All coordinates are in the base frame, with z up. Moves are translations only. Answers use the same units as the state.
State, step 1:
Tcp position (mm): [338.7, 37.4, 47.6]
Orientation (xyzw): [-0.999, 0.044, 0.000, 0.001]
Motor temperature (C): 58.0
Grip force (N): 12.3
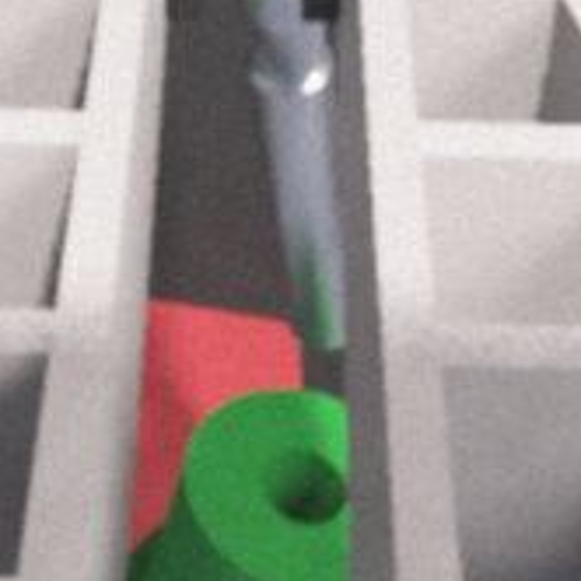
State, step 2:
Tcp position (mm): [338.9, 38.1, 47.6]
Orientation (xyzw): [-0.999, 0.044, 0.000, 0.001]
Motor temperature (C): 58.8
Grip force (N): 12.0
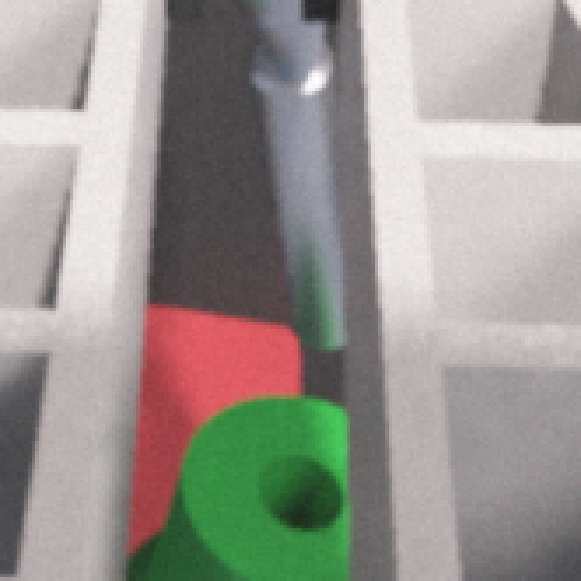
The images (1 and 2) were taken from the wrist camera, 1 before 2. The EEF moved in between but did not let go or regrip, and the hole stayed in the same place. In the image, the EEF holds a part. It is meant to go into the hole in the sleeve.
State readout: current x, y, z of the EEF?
[338.9, 38.1, 47.6]
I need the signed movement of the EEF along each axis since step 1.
[0.2, 0.7, 0.0]
